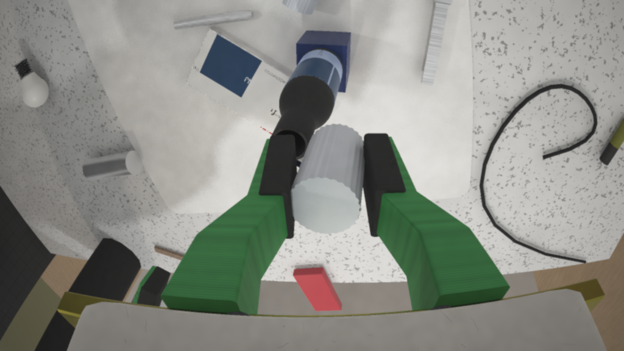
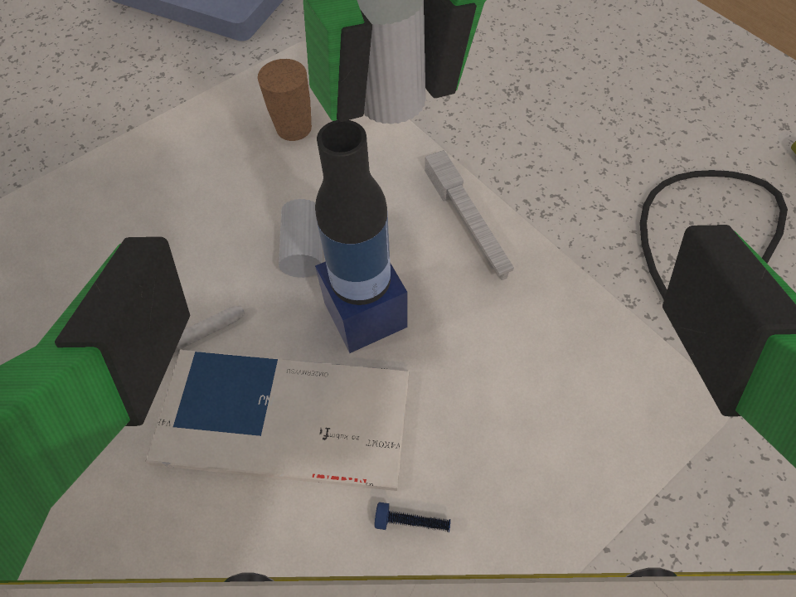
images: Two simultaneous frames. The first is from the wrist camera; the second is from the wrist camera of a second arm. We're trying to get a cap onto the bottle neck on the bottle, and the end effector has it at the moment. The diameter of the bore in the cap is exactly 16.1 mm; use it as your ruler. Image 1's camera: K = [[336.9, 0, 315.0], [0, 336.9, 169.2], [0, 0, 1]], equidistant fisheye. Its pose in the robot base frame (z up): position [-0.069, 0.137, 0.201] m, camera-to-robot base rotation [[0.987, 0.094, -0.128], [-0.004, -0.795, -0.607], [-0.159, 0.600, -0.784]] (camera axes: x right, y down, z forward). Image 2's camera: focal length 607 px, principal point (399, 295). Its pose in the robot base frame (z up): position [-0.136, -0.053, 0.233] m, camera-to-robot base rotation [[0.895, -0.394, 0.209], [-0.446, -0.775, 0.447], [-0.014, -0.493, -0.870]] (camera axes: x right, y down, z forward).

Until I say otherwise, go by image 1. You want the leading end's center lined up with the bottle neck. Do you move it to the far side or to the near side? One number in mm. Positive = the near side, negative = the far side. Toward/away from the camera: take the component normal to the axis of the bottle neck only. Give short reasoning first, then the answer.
Image 1: leading end at (337, 149), bottle neck at (289, 144)
Image 2: leading end at (392, 101), bottle neck at (341, 136)
Let g be the gap along the axis, d the offset away from image 1's camera, and s the offset to the right in image 1
s ≈ 16.8 mm
In image 1 it looks -4.6 mm out along the axis: 0.58 g + 0.81 d - 0.09 s = -4.6
In image 2 it looks 8.5 mm out along the axis: 0.7 g - 0.71 d + 0.04 s = 8.5
Solving: g = 4.2 mm, d = -6.8 mm
Answer: -6.8
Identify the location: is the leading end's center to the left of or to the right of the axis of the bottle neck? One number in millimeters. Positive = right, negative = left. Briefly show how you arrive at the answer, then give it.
Leading end at (337, 149), bottle neck at (289, 144)
Gap along the axis ≈ 4.2 mm
Pushed straight on, it lands at (338, 143)
Its miss has a component of 46.8 px right
Scale that way ≈ 2.79 px/mm
Offset = 46.8 / 2.79 = 16.8 mm
Answer: 16.8
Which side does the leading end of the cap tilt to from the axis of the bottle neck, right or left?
Right
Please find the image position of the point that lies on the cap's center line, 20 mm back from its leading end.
(329, 183)
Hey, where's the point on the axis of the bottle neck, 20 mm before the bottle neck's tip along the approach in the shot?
(275, 178)
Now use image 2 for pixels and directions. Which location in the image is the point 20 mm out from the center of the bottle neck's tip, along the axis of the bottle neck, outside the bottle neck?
(334, 82)
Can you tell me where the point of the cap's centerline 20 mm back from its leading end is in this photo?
(387, 40)
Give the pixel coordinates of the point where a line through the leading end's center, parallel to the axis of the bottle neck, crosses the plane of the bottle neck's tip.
(392, 111)
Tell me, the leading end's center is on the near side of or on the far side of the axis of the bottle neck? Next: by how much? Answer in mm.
8.7 mm to the far side
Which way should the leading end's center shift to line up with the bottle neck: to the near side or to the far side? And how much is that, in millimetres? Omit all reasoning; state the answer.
8.7 mm to the near side
